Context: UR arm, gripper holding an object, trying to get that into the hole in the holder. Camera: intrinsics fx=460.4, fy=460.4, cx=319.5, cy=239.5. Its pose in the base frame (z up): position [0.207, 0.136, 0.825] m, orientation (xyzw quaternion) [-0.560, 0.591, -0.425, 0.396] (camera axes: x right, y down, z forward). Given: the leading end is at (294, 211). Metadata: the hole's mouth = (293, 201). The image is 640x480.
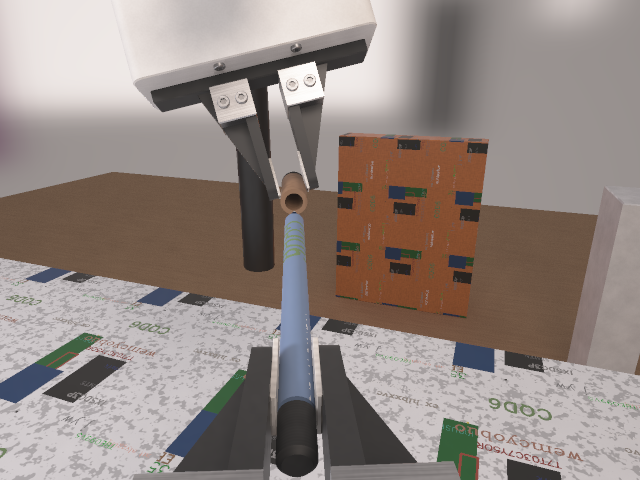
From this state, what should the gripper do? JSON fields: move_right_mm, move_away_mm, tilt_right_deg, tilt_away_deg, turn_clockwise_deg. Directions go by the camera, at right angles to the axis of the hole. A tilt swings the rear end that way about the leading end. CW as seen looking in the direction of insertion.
{"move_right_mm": 0.0, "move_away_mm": 0.1, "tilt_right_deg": 0, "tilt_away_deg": 0, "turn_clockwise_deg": 0}

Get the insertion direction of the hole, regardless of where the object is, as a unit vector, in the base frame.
[1.00, 0.00, 0.07]

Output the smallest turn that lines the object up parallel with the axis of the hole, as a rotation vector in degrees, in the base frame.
[0, 0, 0]

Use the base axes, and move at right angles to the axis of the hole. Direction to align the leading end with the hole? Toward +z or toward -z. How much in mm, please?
0.1 mm -z

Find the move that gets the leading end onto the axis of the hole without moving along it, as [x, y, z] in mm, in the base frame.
[0.0, 0.0, -0.1]

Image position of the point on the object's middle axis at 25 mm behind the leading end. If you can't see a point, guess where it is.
(294, 235)

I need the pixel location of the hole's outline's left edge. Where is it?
(284, 202)

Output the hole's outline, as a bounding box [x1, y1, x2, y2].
[285, 193, 302, 210]

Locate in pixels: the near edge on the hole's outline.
(293, 193)

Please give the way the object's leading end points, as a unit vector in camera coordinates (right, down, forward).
[-0.06, -0.40, 0.92]

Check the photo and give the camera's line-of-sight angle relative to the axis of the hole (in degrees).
18.4

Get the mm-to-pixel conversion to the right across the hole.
2.3

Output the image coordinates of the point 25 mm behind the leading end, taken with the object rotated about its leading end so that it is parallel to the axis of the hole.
(294, 235)

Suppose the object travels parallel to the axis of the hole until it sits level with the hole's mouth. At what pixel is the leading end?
(293, 201)
